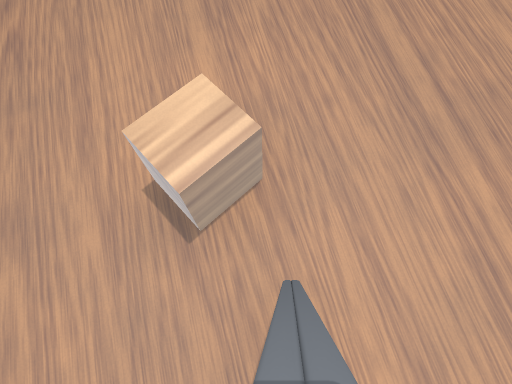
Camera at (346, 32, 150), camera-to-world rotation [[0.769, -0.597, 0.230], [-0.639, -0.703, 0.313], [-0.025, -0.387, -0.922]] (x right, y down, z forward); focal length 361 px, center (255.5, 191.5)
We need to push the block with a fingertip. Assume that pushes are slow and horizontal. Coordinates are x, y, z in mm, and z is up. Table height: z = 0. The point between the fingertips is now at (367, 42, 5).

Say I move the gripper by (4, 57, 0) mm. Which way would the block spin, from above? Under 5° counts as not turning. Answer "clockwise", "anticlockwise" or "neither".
neither

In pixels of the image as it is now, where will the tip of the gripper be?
(212, 179)

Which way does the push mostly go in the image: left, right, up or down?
up

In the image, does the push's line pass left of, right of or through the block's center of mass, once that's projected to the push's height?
Through it
